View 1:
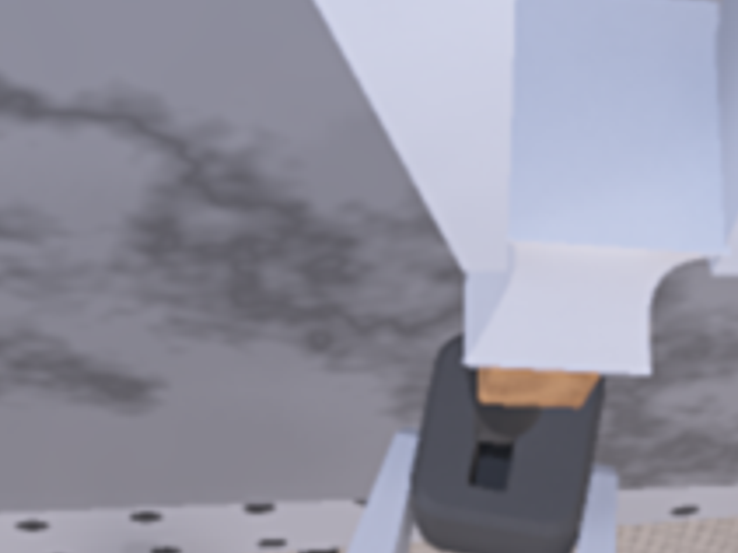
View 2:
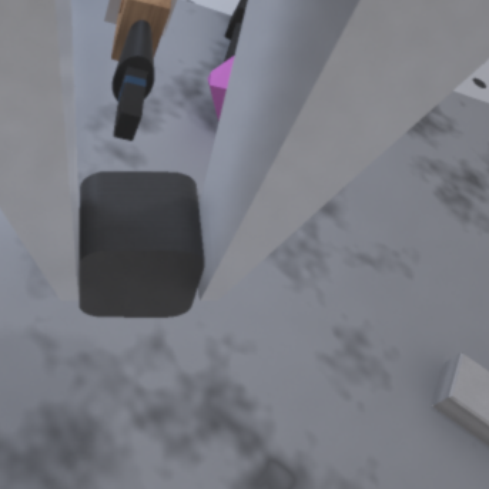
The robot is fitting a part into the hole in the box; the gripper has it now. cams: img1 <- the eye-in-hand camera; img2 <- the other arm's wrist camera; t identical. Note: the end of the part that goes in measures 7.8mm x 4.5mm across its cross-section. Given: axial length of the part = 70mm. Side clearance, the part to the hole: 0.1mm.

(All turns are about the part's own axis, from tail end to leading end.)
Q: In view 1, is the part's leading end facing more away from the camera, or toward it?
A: away
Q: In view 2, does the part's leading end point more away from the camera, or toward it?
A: toward
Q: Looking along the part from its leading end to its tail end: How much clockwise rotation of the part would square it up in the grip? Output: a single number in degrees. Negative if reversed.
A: 0
